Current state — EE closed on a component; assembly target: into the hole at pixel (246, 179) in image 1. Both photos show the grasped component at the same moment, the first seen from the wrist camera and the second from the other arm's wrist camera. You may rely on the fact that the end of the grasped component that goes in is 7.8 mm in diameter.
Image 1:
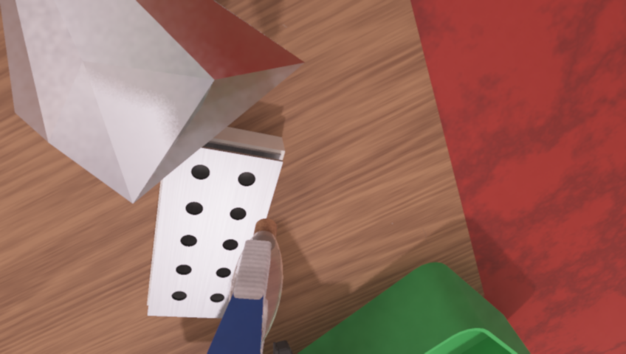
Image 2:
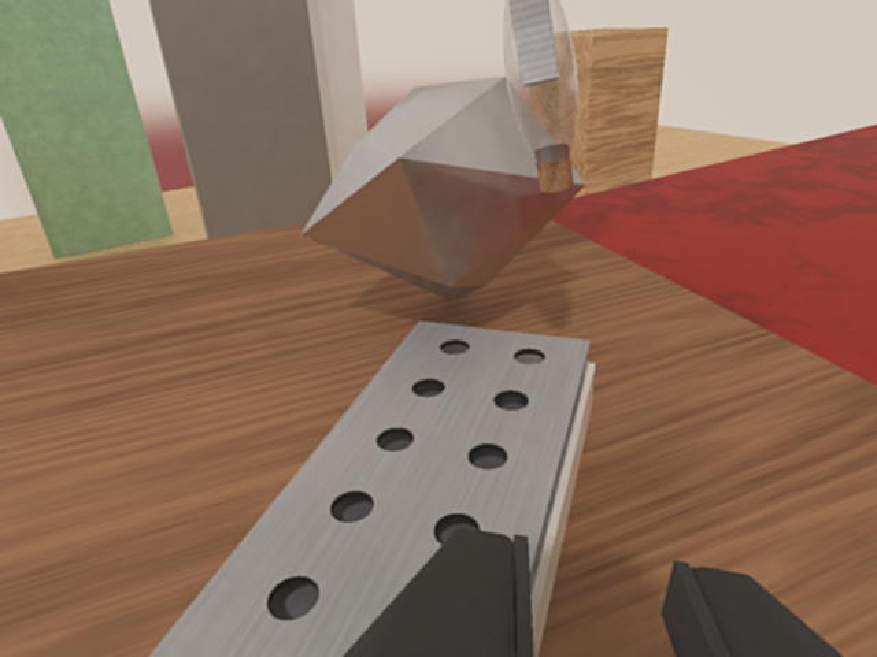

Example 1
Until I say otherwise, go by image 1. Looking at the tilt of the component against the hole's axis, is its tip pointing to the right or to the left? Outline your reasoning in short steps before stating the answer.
Tip at (266, 226)
10 mm back along its center line: (263, 245)
If it were straight, that would be at (268, 245)
The difference has a component of 5.2 px to the left
At about 3.03 px/mm, that's 5.2 / 3.03 = 1.7 mm
Its tail end leans asin(1.7 / 10) = 10° that way, so its tip points to the right
So: Right
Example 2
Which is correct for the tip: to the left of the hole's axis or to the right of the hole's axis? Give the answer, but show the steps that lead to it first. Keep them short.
Tip at (266, 226), hole at (246, 179)
Gap along the axis ≈ 42.1 mm
Pushed straight in, it lands at (259, 165)
Its miss has a component of 13.9 px to the right
Scale that way ≈ 2.23 px/mm
Offset = 13.9 / 2.23 = 6.2 mm
So: Right
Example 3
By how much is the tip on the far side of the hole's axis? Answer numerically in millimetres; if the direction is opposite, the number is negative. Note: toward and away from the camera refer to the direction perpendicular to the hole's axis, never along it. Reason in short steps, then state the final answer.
Image 1: tip at (266, 226), hole at (246, 179)
Image 2: tip at (557, 187), hole at (529, 356)
Let g be the gap along the axis, d the offset away from image 1's camera, and s the offset to the right in image 1
s ≈ 6.2 mm
In image 1 it looks 17.1 mm out along the axis: 0.55 g + 0.83 d - 0.03 s = 17.1
In image 2 it looks 40.0 mm out along the axis: 0.86 g - 0.51 d + 0.04 s = 40.0
Solving: g = 42.0 mm, d = -7.0 mm
So: -7.0
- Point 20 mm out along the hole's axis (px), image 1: (248, 205)
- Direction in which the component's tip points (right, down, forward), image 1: [-0.01, -0.53, 0.85]
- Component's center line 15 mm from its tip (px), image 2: (547, 122)
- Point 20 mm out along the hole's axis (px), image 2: (530, 286)
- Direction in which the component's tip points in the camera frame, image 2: [0.22, 0.88, 0.43]
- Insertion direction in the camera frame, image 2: [0.05, 0.88, 0.47]
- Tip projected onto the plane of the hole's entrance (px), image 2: (551, 342)
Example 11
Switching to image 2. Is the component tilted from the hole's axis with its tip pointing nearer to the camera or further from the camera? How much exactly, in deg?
0°
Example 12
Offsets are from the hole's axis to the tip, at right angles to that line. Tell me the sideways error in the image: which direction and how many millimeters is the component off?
Right, 5.5 mm
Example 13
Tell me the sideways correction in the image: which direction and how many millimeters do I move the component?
Left, 5.5 mm
